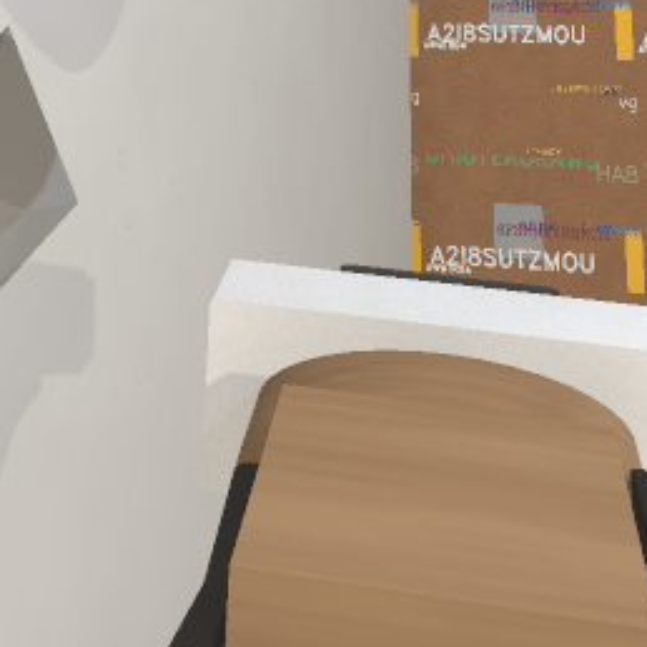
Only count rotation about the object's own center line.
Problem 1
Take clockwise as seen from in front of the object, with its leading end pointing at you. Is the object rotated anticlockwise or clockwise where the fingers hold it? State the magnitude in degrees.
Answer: anticlockwise, 5 deg
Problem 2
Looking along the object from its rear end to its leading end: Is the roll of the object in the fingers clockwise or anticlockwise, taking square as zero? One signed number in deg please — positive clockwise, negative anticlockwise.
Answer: 5
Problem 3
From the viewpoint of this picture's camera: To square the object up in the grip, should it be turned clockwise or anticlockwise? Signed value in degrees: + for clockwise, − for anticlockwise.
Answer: -5
